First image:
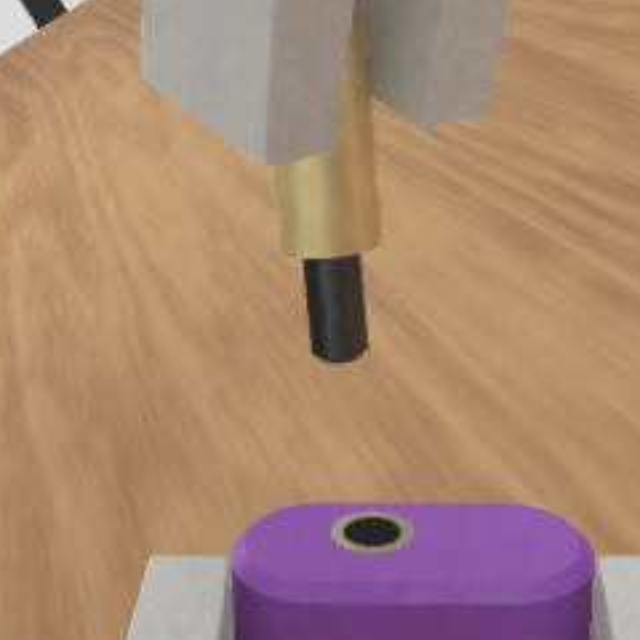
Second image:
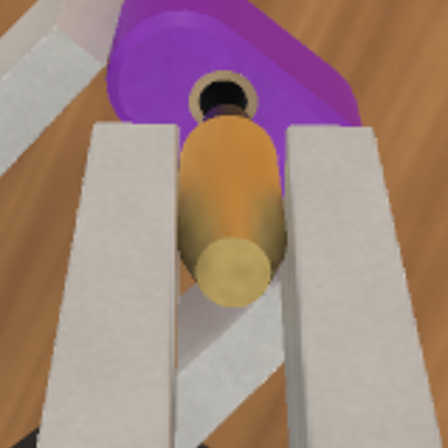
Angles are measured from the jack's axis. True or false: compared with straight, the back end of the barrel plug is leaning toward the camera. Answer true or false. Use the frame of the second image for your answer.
true
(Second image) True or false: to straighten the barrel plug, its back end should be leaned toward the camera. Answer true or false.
false
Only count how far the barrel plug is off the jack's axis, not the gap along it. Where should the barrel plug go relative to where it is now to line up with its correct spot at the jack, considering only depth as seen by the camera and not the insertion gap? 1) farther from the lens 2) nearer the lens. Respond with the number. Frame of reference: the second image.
1
